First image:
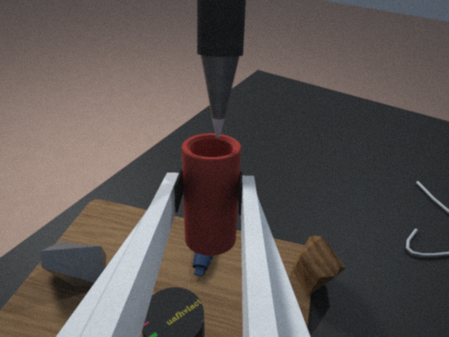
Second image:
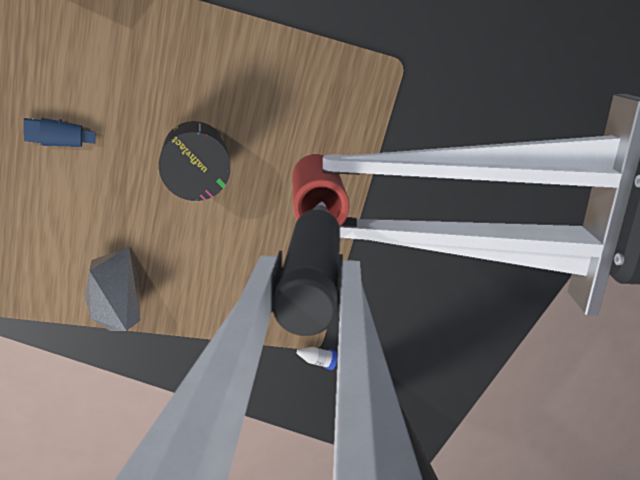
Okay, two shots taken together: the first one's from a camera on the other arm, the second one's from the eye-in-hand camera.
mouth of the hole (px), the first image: [211, 145]
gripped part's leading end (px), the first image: [217, 136]
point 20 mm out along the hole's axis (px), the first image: [212, 97]
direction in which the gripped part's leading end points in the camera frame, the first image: [-0.03, 0.92, 0.40]
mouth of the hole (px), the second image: [321, 207]
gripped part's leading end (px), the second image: [321, 204]
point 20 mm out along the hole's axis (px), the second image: [324, 223]
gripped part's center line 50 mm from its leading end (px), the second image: [313, 252]
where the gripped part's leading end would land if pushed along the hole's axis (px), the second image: [321, 201]
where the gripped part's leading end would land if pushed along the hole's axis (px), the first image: [217, 145]

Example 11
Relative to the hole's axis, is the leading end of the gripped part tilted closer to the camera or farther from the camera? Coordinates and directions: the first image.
closer

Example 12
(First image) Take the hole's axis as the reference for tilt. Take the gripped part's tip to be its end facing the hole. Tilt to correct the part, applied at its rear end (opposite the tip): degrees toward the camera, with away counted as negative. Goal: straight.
7°

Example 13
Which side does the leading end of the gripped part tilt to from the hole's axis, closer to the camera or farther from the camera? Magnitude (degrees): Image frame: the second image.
farther, 2°

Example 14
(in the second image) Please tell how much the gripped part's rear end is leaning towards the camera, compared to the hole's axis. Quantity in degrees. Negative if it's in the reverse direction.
2

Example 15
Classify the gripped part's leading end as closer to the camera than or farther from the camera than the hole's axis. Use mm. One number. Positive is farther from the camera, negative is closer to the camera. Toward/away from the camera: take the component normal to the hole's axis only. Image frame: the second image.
-2

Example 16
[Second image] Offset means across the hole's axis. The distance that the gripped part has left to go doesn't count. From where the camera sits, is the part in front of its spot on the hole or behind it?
in front

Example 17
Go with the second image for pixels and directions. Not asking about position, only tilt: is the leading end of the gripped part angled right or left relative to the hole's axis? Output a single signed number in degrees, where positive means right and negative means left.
7

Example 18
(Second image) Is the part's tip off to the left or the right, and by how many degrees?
The right, 7°
